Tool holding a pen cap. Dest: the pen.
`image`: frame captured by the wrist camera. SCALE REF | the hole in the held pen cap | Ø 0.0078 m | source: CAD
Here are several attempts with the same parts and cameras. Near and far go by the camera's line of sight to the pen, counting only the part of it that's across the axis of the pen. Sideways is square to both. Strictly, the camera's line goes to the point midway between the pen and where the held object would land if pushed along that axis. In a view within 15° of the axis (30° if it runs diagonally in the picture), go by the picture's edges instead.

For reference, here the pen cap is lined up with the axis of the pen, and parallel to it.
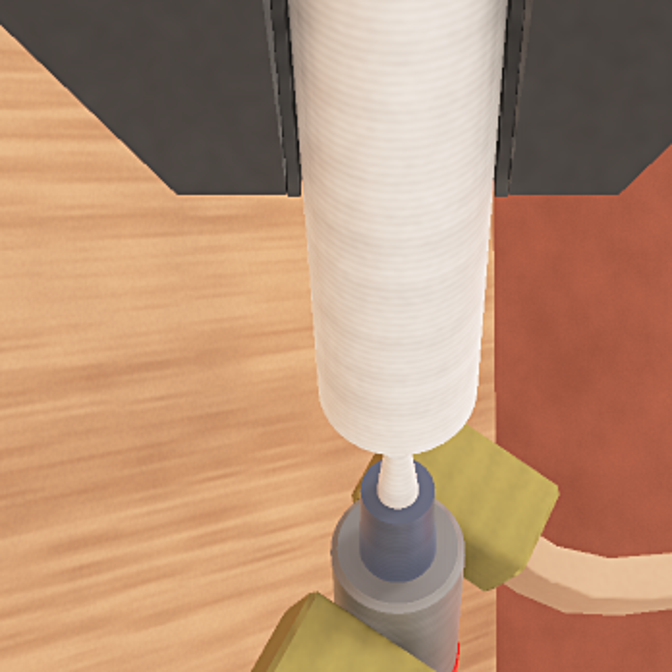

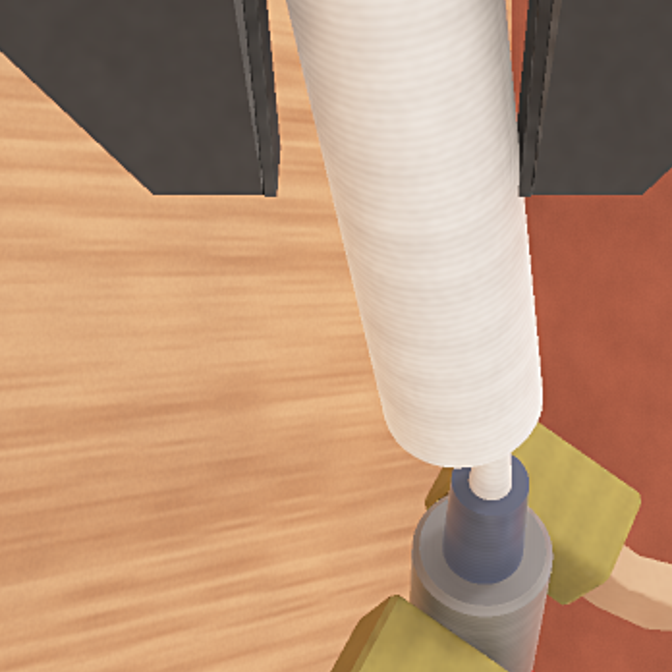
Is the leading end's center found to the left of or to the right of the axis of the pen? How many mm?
Left, 2.6 mm
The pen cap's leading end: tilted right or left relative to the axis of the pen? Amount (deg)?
Right, 8°
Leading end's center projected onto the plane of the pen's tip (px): (460, 430)

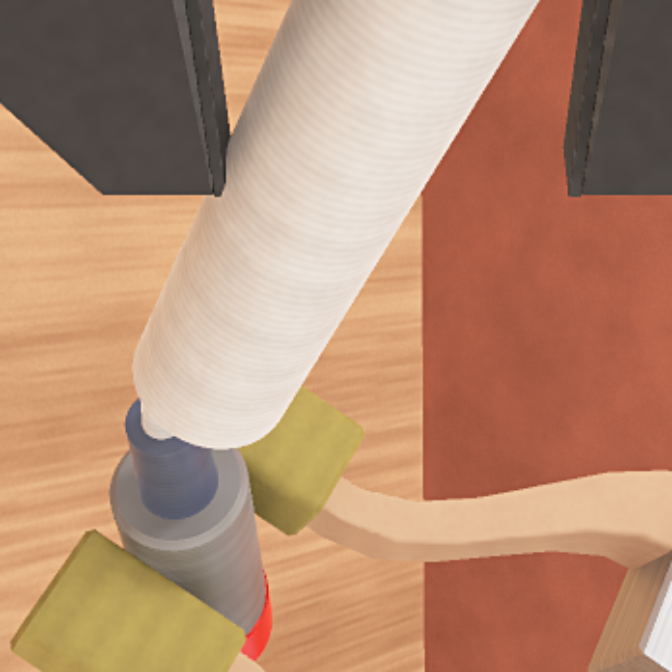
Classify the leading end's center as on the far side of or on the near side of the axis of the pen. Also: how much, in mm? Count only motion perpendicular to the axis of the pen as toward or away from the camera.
Near side, 3.9 mm
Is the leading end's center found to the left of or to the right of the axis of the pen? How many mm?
Right, 4.0 mm
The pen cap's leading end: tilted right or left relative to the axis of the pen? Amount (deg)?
Left, 21°
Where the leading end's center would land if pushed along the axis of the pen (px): (215, 404)

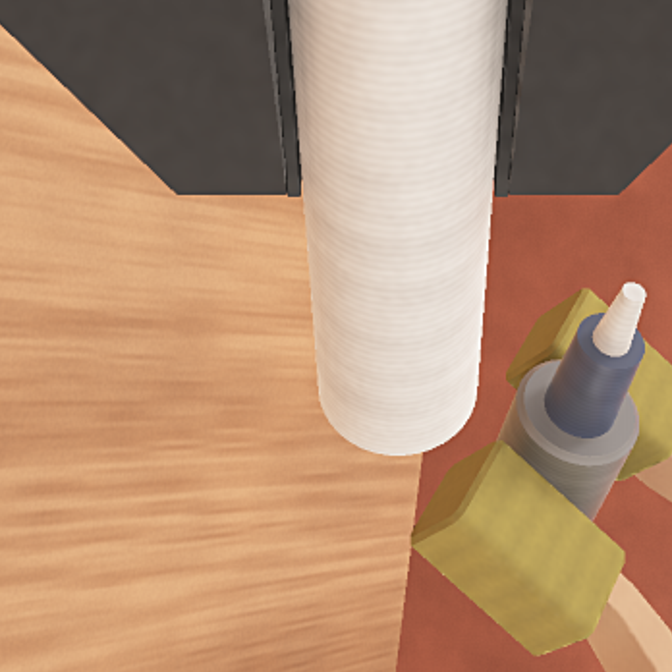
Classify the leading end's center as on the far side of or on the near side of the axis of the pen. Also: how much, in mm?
Near side, 20.2 mm
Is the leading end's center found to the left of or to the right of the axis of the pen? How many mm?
Left, 14.0 mm
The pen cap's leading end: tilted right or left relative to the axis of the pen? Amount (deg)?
Right, 8°
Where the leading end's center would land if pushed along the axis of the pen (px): (391, 407)

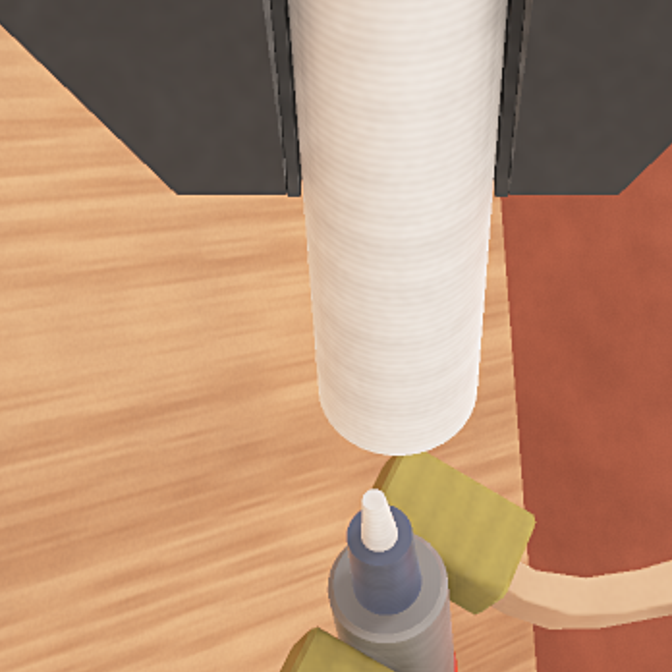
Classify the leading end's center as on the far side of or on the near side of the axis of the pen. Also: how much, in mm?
Near side, 4.1 mm
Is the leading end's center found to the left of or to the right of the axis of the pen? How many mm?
Right, 3.1 mm
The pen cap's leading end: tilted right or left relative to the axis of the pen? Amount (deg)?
Left, 4°
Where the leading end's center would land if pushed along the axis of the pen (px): (415, 538)

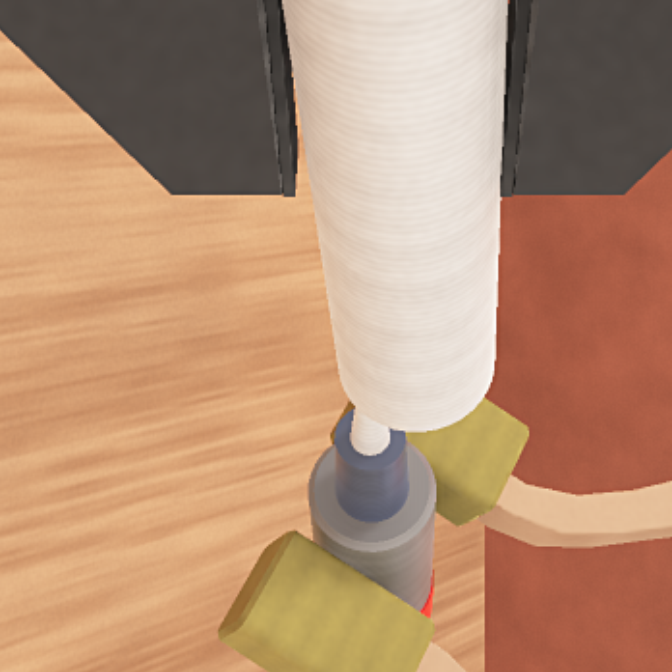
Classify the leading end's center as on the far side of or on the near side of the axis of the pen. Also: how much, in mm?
Near side, 2.5 mm
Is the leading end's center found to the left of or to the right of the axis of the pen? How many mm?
Right, 3.6 mm
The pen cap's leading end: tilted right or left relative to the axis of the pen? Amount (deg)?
Right, 2°
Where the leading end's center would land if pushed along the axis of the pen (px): (414, 428)
